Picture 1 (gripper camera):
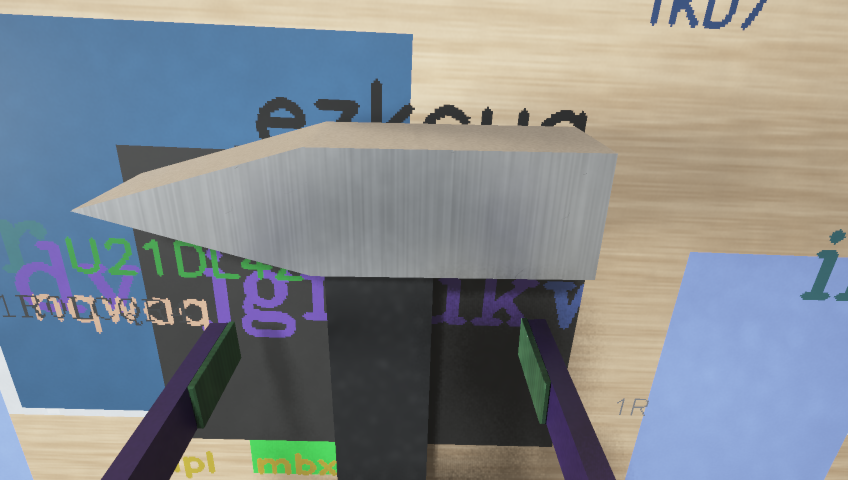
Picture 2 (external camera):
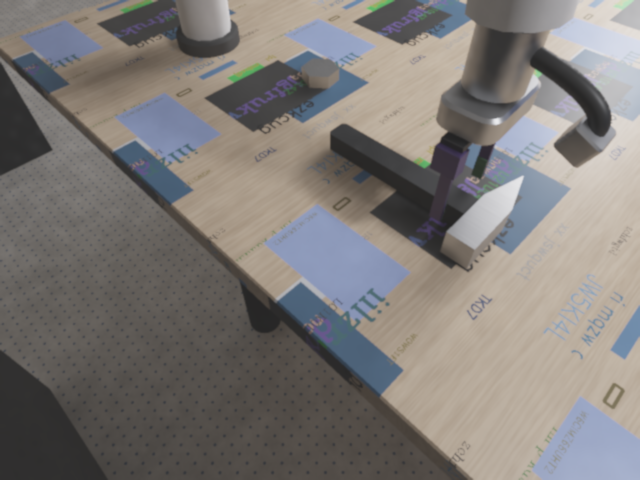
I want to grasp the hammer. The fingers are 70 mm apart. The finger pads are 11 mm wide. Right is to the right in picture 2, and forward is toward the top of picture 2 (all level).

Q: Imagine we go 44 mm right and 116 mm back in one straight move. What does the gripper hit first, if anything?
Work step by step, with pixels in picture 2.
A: Path of the gripper's tip: (457, 196) to (537, 299)
Height above the table: 24 mm to 24 mm
After 15 mm, a finger hits the hammer at (448, 230).
Answer: The hammer
